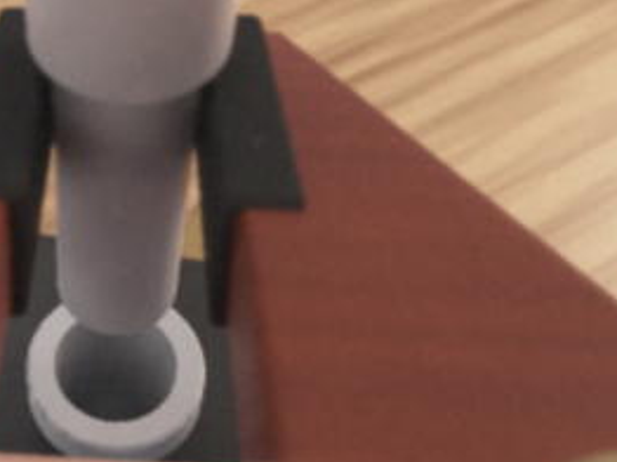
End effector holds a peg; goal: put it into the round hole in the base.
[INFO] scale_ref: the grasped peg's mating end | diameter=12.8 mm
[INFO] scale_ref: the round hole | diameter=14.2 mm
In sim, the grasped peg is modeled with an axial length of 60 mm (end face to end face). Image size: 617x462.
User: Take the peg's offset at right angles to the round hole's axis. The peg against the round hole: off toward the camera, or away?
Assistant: away
